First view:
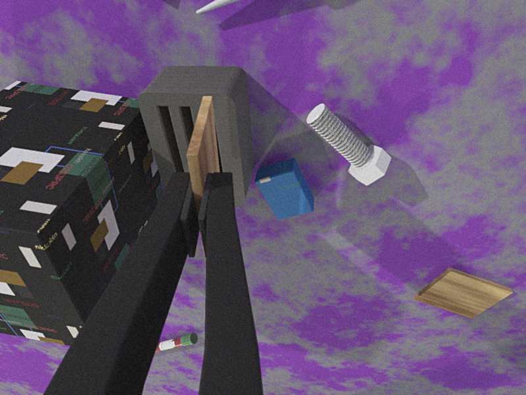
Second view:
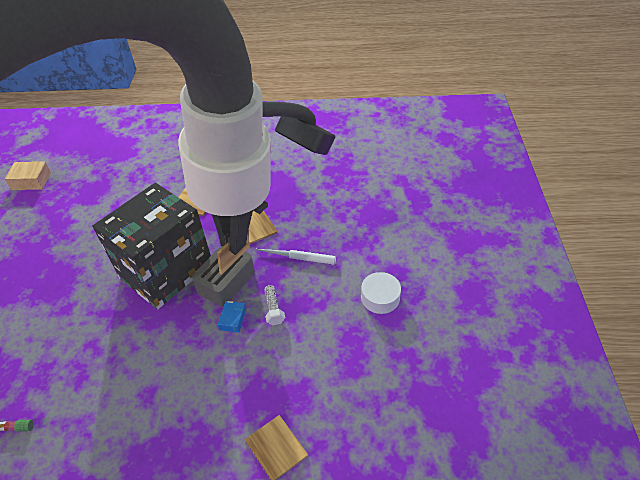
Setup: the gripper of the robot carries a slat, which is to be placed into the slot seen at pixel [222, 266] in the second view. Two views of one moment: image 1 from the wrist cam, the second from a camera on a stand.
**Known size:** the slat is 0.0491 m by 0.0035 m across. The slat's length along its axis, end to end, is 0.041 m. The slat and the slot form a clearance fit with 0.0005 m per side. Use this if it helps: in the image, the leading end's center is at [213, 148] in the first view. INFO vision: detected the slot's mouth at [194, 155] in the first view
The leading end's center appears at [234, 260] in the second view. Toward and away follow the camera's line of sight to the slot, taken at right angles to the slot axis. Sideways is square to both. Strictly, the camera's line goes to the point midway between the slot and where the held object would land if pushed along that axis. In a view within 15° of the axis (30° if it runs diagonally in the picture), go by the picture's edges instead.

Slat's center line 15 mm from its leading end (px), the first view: [209, 168]
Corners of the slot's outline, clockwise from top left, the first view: [179, 107], [189, 107], [207, 194], [199, 193]
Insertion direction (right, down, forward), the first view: [0.14, -0.66, 0.74]
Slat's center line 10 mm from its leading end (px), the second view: [234, 255]
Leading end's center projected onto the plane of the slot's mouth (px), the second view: [235, 264]
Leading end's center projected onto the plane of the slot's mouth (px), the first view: [217, 137]

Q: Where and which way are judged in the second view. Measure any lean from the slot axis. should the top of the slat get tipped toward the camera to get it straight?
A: no

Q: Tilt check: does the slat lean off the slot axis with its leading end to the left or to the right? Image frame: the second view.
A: Left

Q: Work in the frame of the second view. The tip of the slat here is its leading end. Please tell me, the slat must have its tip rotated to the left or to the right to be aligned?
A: To the right.

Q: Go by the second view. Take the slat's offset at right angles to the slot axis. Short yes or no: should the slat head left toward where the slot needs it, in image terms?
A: Yes

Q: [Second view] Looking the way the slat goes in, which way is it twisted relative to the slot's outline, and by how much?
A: Clockwise, 3°

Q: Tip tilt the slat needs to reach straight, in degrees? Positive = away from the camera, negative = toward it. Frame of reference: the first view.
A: -4°
